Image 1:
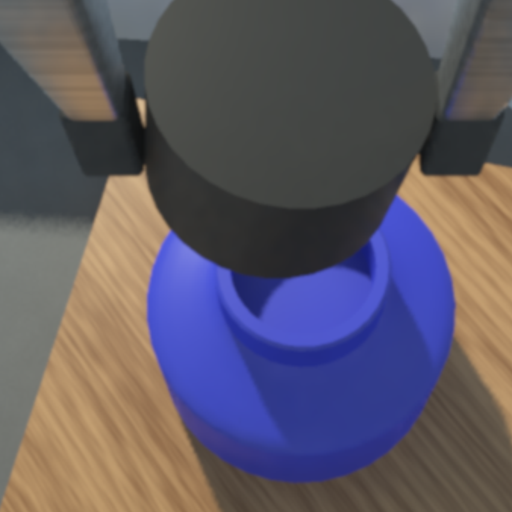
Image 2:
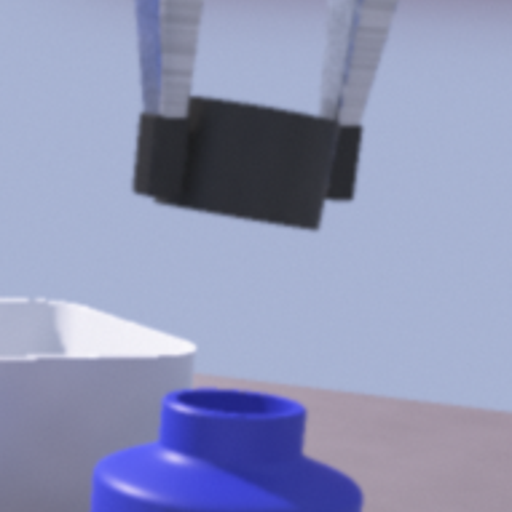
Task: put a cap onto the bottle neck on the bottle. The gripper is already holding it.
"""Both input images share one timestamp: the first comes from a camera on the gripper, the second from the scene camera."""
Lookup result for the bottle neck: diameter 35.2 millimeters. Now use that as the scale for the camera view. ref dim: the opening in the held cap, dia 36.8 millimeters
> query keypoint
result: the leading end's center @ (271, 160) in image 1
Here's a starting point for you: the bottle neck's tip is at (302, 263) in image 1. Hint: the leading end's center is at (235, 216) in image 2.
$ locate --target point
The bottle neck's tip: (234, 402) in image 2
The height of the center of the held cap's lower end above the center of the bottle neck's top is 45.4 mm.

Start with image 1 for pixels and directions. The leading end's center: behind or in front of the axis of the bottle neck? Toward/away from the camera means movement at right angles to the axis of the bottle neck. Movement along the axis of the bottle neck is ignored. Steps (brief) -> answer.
Image 1: leading end at (271, 160), bottle neck at (302, 263)
Image 2: leading end at (235, 216), bottle neck at (234, 402)
Let g be the gap along the axis, d the offset away from image 1's camera, and s the offset to the right in image 1
s ≈ -5.7 mm
In image 1 it looks 15.6 mm out along the axis: 0.38 g + 0.93 d + 0.04 s = 15.6
In image 2 it looks 43.7 mm out along the axis: 0.98 g + 0.15 d + 0.11 s = 43.7
Solving: g = 45.5 mm, d = -1.6 mm
=> in front

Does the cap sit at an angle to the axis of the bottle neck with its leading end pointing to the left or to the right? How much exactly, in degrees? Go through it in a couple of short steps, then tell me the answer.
Leading end at (271, 160)
20 mm back along its center line: (287, 94)
If it were straight, that would be at (270, 93)
The difference has a component of 17.3 px to the right
At about 7.22 px/mm, that's 17.3 / 7.22 = 2.4 mm
Its tail end leans asin(2.4 / 20) = 7° that way, so its leading end points to the left
=> left, 7°
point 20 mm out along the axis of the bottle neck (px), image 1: (304, 221)
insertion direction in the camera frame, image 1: [0.00, 0.47, 0.88]
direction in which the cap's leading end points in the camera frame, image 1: [-0.12, 0.46, 0.88]
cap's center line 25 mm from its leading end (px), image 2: (255, 110)
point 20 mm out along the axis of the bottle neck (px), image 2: (242, 321)
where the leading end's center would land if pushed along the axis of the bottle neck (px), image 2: (218, 404)
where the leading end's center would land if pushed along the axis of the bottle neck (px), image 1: (273, 269)
